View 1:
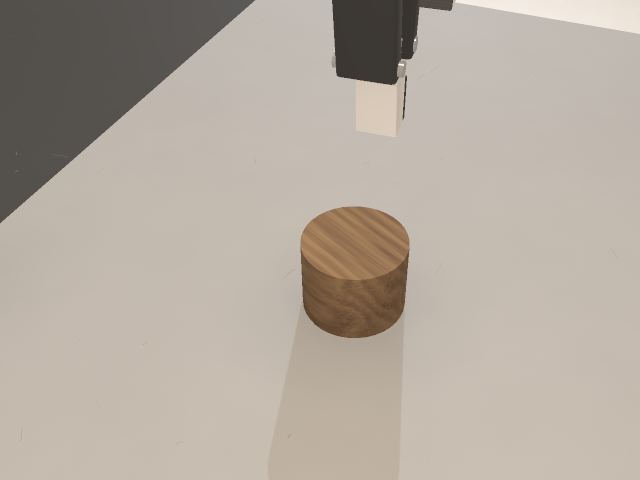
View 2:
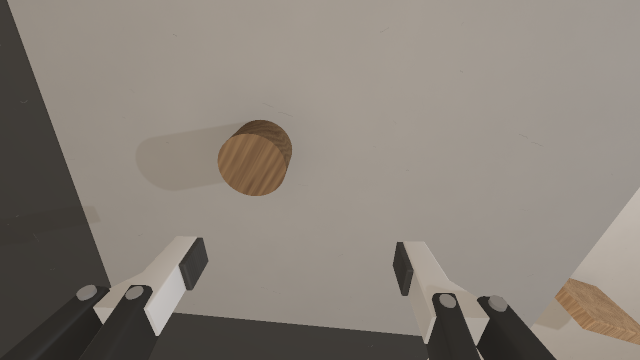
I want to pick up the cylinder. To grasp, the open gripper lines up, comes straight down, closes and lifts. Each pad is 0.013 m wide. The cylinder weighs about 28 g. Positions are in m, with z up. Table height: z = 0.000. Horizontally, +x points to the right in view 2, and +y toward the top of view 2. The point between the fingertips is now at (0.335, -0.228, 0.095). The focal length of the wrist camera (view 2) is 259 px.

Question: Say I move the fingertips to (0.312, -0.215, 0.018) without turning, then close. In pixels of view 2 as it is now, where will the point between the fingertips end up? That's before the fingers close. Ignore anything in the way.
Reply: (275, 153)

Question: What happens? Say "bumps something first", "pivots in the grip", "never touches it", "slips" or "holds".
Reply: holds

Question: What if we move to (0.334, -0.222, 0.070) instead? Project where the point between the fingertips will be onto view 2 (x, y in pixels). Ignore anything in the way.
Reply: (302, 206)

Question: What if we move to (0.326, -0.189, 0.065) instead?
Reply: (285, 138)

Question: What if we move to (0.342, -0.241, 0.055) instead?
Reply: (320, 219)

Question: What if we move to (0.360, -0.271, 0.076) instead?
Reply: (350, 286)
